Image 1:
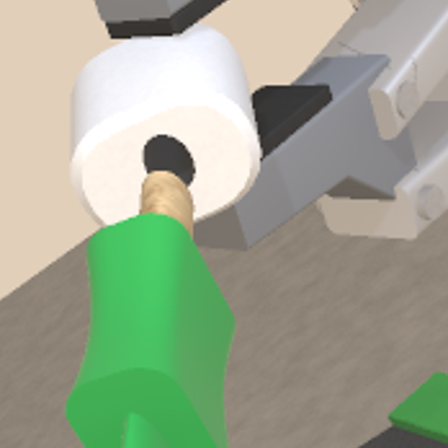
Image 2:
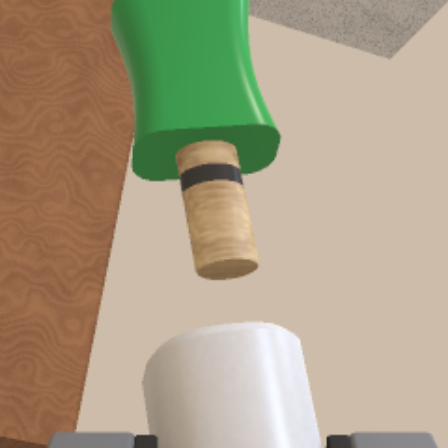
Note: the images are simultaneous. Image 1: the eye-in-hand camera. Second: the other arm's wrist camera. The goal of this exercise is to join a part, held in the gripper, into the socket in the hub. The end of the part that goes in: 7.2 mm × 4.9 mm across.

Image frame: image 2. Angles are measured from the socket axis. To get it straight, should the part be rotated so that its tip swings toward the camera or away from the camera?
Away from the camera
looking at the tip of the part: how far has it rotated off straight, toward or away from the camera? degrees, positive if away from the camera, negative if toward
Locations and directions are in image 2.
-5°
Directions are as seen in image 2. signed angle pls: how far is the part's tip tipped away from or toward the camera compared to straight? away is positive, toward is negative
-5°
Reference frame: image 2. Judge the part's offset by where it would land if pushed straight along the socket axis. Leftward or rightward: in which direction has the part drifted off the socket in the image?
Rightward
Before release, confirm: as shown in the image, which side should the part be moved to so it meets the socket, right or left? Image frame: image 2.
Left
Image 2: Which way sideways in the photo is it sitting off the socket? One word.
right
